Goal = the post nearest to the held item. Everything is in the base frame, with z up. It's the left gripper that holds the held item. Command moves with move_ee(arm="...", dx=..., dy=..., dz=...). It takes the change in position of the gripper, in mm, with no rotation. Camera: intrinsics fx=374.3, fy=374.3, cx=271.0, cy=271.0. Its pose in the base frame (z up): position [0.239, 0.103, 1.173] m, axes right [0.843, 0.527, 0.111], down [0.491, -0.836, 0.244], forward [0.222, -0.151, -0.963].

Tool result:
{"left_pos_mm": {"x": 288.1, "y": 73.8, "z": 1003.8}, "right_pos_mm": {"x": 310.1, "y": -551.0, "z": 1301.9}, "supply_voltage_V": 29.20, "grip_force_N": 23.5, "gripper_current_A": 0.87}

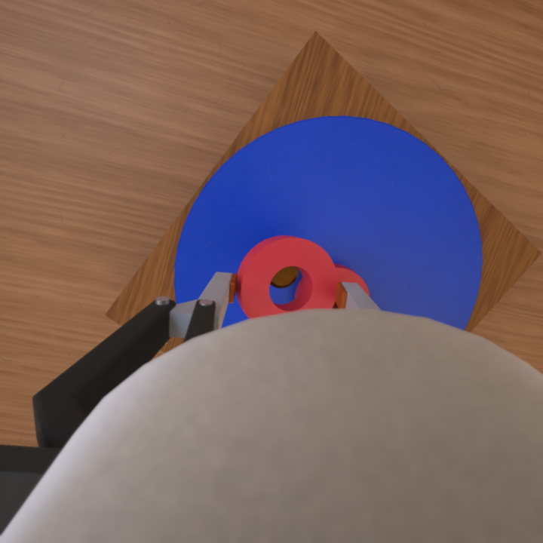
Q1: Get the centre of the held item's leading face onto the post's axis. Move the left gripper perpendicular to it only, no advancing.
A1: move_ee(arm="left", dx=-1.6, dy=3.3, dz=0.0)
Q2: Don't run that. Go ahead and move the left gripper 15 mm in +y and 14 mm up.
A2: move_ee(arm="left", dx=0.0, dy=15.0, dz=14.0)
